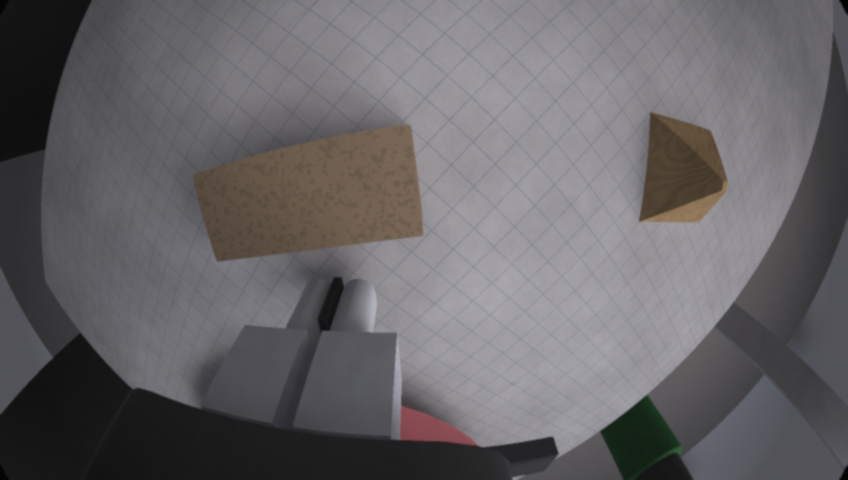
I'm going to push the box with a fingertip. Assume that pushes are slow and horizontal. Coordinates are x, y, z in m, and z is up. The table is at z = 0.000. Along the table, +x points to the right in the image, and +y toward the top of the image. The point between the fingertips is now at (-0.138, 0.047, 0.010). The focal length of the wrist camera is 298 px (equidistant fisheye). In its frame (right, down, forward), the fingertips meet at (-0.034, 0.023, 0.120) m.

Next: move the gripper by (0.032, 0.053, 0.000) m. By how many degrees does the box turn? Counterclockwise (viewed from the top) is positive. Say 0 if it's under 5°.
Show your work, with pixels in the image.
The push goes from (341, 295) to (416, 164).
In the image, it goes mostly up.
The center of mass is at (310, 190). Projected to the push's height, it's at (315, 187).
The push's line passes right of the center of mass.
Pushing up, right of the center of mass, turns it counterclockwise.
Answer: 33

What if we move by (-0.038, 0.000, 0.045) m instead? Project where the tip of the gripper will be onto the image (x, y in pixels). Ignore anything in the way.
(210, 356)

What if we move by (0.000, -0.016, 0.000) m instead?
(346, 325)
